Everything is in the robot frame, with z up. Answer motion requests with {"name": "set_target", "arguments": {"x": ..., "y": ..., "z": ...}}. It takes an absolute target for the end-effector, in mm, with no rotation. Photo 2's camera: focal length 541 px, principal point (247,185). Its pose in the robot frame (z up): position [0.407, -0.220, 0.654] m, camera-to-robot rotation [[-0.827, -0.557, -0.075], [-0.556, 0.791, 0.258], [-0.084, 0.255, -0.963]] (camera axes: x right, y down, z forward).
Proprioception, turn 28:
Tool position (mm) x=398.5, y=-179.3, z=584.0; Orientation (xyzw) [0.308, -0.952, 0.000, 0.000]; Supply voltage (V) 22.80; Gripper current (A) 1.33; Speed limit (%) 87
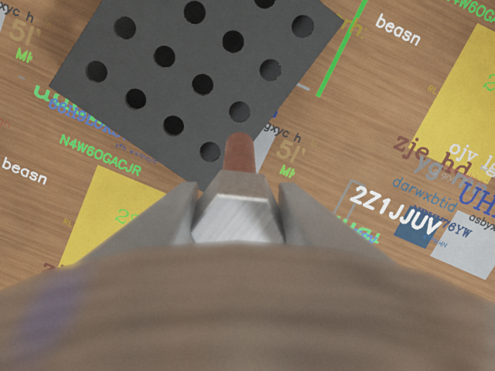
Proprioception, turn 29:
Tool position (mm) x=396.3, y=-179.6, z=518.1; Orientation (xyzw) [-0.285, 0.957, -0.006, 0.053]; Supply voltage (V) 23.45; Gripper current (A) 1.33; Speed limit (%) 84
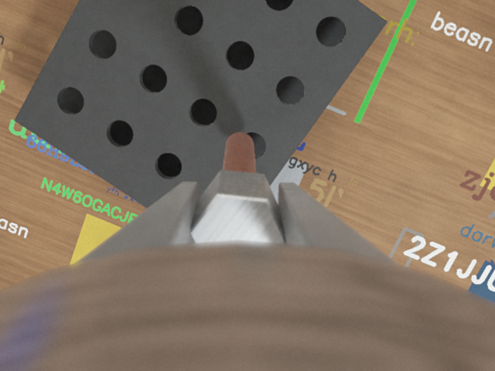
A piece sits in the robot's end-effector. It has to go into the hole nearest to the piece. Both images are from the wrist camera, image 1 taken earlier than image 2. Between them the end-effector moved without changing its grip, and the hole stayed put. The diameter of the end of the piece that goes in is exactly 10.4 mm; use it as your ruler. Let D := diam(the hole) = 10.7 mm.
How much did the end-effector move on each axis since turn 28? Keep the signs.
x=-2.2, y=-0.3, z=-65.9
